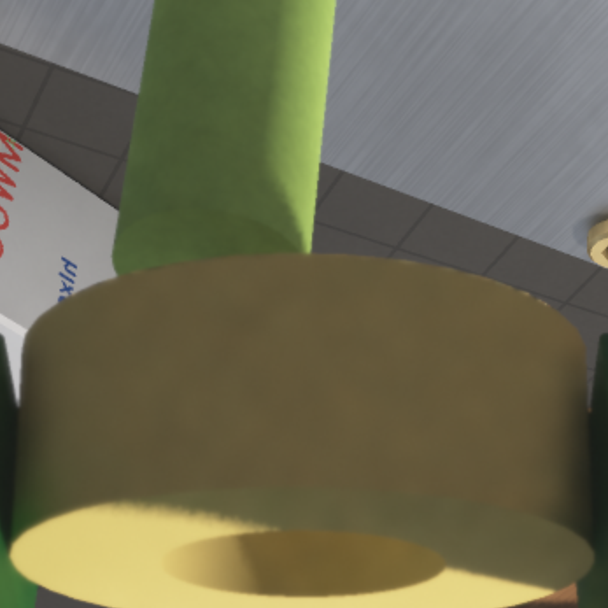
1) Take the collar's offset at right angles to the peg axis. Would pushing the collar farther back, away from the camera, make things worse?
No

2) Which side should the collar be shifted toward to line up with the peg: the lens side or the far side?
the far side

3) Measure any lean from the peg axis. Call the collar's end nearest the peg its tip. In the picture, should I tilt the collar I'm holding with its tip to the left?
No

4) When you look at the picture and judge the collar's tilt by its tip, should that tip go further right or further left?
The tip should go further right.

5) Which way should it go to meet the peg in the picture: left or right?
Left

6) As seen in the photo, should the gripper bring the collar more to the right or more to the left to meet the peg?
It should bring it more to the left.

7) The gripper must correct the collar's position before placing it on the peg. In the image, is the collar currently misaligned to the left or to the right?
To the right

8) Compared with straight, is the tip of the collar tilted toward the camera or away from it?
The tip is tilted 13° toward the camera.

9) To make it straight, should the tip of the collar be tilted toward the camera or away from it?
The tip should be tilted 13° away from the camera.

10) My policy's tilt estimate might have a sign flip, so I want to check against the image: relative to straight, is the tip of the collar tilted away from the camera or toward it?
The tip is tilted toward the camera.
